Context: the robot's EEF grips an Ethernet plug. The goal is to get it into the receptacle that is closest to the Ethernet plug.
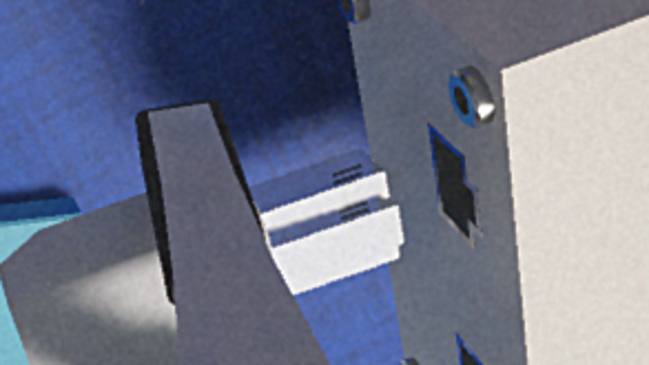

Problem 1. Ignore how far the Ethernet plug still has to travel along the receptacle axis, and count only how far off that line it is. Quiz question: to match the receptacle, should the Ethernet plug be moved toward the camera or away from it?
Away from it
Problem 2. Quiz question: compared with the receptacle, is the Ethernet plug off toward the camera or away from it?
Toward it
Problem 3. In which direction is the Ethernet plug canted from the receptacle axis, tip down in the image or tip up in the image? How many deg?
Down, 1.1°
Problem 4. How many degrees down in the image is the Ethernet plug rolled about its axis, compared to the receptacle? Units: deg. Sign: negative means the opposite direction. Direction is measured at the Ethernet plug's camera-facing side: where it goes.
-4.2
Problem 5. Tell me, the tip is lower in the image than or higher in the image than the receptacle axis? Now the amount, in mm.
Higher, 1 mm
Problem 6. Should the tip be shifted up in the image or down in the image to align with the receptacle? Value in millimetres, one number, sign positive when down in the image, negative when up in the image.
1
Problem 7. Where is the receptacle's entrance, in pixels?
(451,186)
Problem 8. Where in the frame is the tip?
(381,201)
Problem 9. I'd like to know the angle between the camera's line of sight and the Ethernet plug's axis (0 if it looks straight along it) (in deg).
74.4°
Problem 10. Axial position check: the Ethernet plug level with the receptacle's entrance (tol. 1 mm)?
No
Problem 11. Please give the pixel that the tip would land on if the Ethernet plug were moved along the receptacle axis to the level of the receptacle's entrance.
(467,170)
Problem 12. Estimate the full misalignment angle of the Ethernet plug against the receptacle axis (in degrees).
1.1°
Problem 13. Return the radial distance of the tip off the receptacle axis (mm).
7 mm
